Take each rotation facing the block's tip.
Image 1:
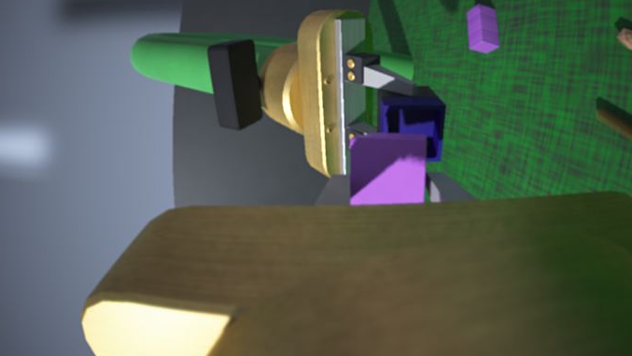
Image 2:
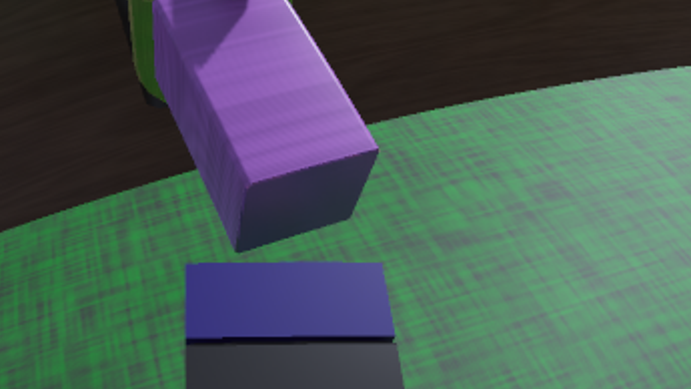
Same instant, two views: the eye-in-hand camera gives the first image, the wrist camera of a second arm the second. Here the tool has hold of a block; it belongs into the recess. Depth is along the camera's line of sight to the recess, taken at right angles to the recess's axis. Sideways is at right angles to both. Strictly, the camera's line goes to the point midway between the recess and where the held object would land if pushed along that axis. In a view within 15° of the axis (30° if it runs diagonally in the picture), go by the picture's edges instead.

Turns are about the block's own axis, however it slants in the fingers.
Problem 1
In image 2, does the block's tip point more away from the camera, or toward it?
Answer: toward
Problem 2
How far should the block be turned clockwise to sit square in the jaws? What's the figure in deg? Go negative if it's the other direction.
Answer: 2
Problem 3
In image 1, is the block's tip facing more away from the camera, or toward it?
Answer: away
